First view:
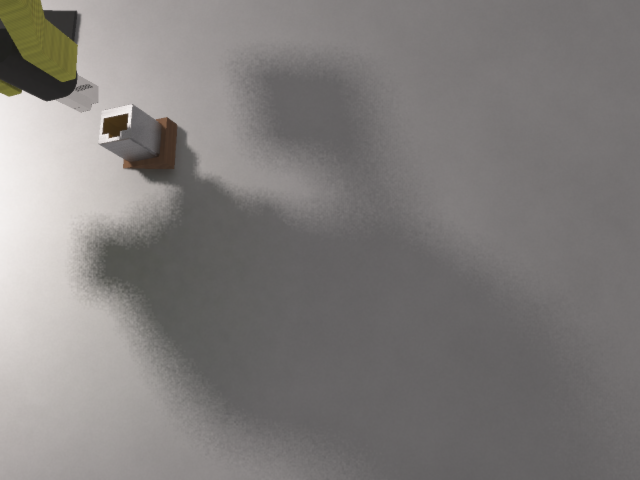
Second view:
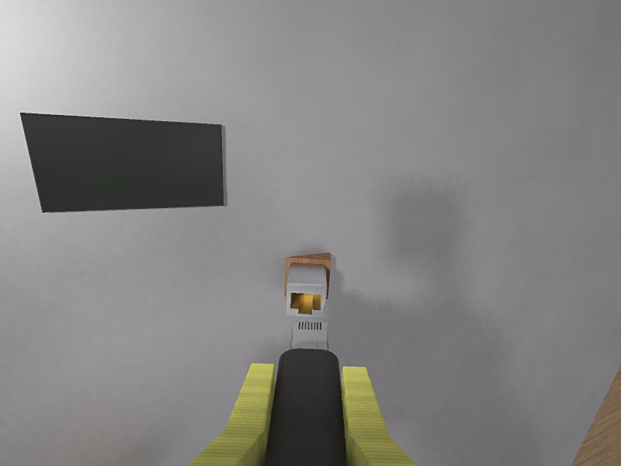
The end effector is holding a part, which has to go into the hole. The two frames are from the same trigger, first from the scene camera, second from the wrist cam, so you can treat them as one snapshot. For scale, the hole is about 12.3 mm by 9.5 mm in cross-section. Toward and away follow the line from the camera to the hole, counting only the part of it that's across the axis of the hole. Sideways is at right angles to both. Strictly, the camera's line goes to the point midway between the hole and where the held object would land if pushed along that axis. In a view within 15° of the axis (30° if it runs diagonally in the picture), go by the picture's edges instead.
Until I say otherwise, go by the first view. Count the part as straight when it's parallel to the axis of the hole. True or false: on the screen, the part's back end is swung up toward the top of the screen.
False
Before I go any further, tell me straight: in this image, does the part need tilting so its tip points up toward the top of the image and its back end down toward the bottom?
No
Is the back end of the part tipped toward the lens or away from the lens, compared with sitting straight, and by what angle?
Toward the lens, 3°
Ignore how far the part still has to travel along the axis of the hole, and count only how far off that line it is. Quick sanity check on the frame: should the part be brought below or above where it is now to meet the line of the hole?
Below
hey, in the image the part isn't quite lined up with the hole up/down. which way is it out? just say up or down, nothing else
up
